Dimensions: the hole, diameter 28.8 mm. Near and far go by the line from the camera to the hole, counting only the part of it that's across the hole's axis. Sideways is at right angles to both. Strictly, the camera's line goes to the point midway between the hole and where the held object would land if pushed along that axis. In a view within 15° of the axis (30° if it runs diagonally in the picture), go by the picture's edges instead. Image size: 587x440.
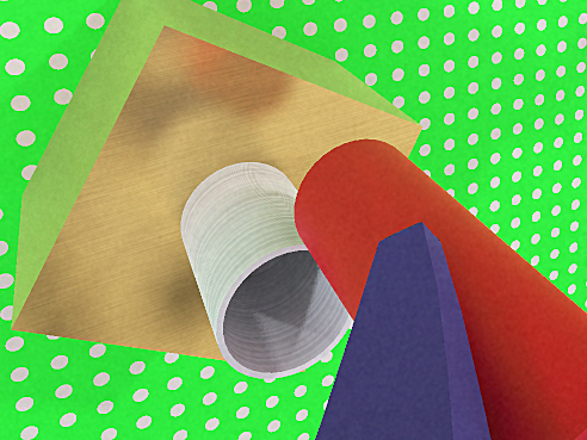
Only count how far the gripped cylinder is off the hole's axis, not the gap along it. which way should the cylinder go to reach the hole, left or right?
left
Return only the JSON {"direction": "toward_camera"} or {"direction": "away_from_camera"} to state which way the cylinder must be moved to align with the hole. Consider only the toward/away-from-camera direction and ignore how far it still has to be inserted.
{"direction": "away_from_camera"}
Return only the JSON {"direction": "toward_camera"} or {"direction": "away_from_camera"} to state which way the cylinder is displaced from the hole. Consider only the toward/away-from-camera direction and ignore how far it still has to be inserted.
{"direction": "toward_camera"}
